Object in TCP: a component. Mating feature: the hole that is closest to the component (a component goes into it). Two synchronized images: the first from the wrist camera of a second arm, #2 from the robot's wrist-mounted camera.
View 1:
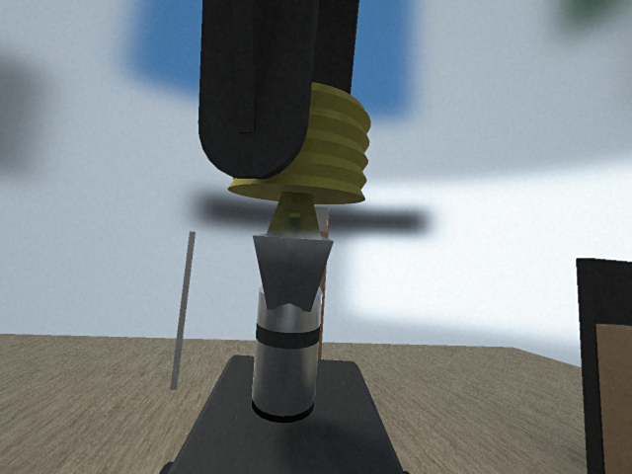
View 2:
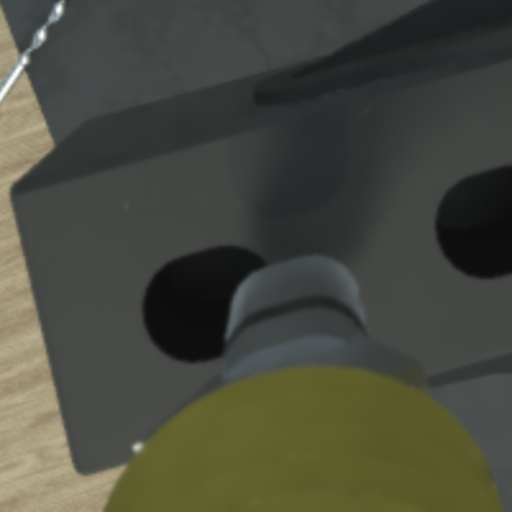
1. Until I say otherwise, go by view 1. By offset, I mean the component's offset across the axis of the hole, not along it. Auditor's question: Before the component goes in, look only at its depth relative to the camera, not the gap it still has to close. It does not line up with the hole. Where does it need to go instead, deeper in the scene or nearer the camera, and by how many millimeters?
Deeper in the scene, 15.6 mm
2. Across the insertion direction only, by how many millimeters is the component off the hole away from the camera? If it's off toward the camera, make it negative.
-15.6 mm
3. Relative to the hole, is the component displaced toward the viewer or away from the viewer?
Toward the viewer
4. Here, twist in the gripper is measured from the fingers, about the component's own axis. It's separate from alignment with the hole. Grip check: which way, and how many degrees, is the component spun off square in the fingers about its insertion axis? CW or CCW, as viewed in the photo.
CCW 17°
